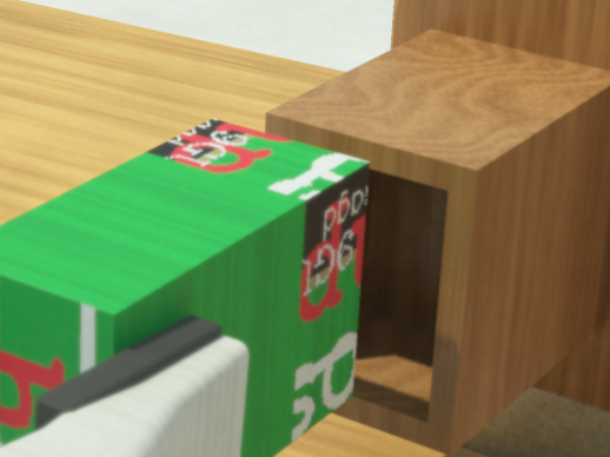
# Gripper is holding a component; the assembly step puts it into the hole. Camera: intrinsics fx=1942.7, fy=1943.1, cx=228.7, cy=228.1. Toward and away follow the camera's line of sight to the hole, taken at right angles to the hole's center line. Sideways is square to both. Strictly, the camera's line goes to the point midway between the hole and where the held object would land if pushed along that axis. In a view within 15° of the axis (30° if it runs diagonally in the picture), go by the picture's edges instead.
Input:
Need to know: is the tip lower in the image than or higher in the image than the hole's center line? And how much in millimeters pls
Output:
9 mm higher

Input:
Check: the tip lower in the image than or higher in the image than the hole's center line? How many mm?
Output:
9 mm higher

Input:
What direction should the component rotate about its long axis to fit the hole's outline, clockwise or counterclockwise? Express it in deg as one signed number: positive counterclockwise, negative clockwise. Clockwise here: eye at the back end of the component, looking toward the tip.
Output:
0

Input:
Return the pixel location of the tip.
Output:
(283, 257)

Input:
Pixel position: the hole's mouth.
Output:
(358, 284)

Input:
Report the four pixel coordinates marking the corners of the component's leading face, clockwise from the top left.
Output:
(213, 117), (369, 161), (352, 396), (204, 344)

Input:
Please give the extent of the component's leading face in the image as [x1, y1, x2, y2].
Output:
[204, 117, 369, 396]

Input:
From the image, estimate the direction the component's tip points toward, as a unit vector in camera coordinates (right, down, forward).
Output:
[0.56, -0.33, 0.76]

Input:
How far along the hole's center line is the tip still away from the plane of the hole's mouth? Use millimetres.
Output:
11 mm

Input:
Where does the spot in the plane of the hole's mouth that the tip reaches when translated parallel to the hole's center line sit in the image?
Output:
(326, 231)

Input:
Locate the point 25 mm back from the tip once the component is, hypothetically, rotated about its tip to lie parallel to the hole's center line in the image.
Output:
(174, 324)
